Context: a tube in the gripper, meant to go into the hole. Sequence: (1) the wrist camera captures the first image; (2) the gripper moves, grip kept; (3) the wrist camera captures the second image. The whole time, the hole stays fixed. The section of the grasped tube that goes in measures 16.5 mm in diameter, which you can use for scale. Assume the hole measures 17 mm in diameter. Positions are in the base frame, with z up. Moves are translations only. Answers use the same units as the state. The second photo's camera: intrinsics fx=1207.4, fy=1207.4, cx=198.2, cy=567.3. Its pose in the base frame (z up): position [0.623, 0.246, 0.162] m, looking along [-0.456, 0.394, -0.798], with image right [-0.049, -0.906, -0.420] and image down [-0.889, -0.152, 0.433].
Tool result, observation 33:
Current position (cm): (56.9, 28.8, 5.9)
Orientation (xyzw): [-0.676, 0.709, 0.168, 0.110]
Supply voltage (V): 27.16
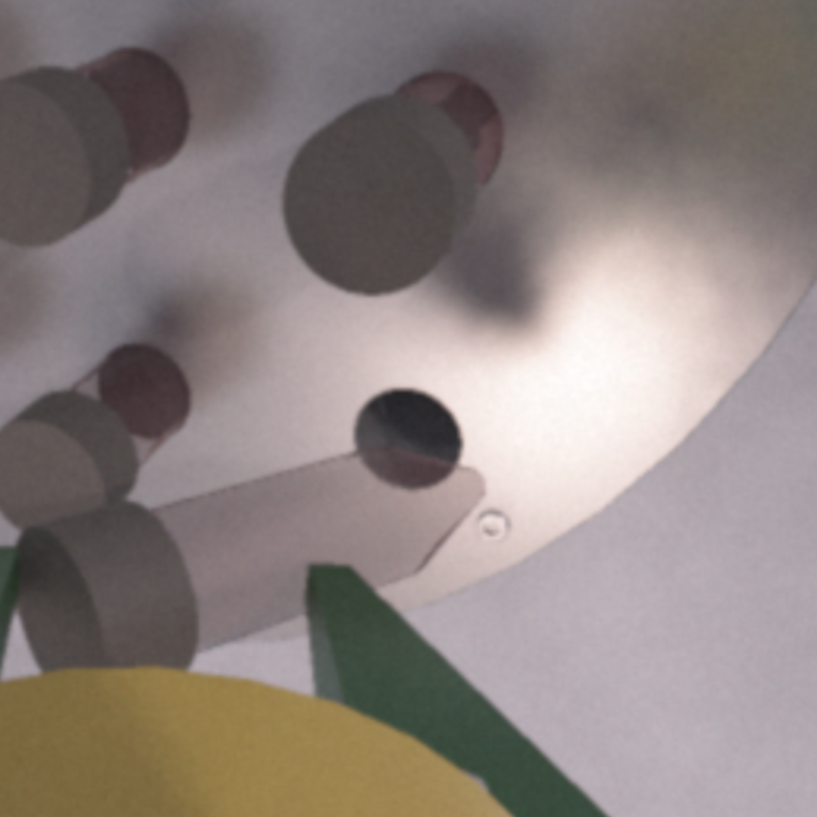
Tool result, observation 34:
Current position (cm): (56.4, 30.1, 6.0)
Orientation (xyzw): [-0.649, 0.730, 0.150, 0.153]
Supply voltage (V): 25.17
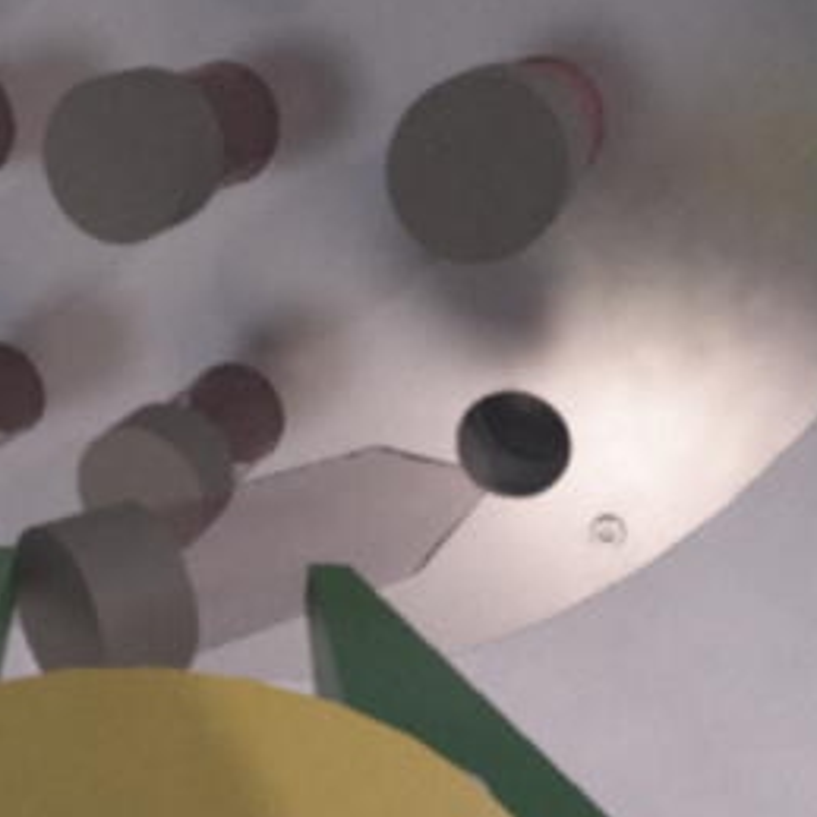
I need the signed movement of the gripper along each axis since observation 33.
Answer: (-0.5, 1.3, 0.1)

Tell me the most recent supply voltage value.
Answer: 25.17 V
